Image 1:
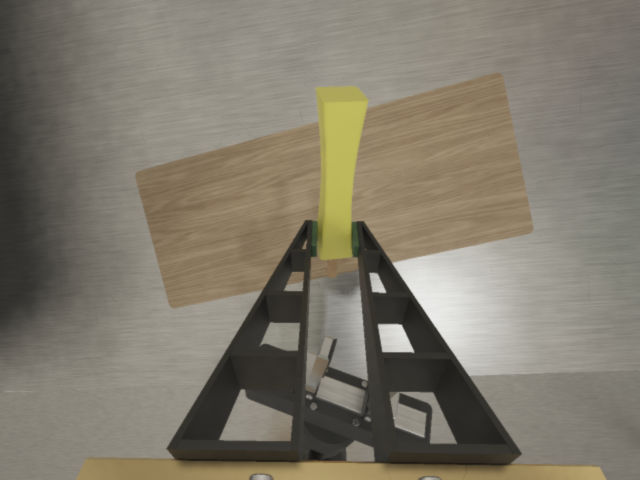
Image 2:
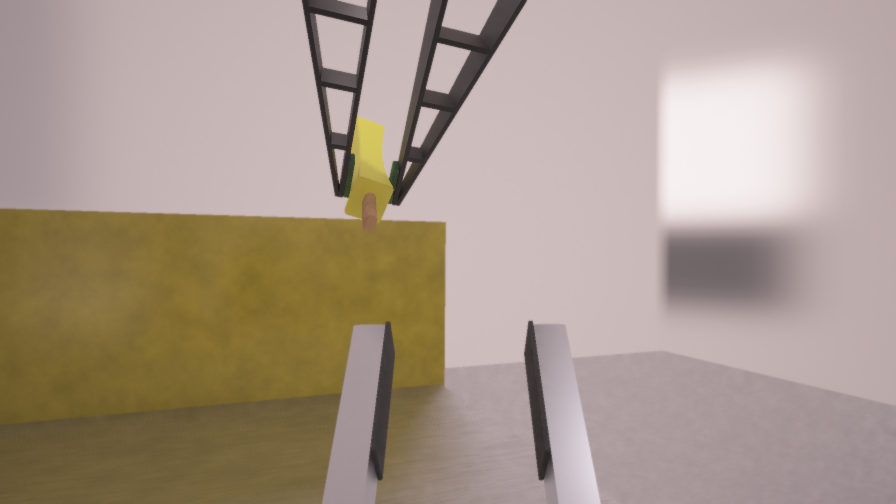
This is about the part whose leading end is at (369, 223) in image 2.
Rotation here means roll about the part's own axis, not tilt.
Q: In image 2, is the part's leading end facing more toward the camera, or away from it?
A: toward

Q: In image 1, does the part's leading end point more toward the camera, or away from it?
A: away

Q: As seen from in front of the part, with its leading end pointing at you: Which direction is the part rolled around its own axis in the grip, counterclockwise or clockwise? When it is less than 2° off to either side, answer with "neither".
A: clockwise

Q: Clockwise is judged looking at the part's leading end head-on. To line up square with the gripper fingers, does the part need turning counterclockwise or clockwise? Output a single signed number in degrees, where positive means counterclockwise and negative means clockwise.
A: 10
